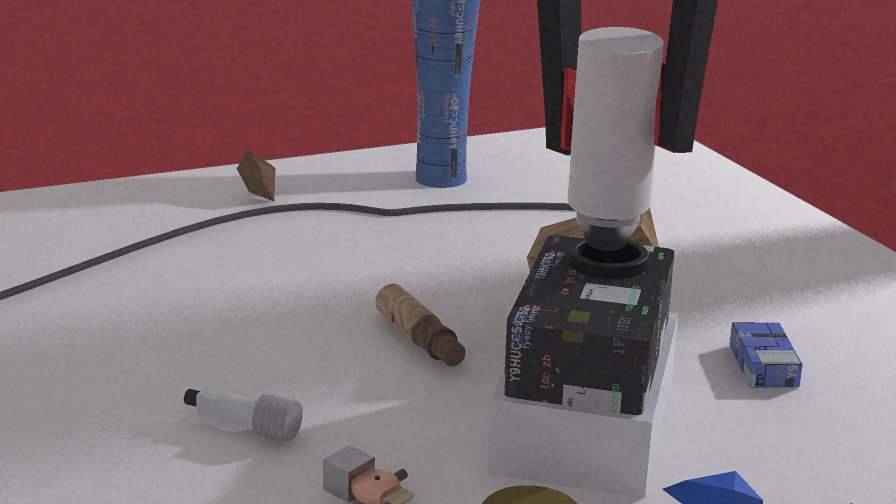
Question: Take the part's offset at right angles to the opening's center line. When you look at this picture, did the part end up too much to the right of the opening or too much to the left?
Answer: left
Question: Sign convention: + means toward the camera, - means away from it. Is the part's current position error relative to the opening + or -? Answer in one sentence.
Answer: The error is +.
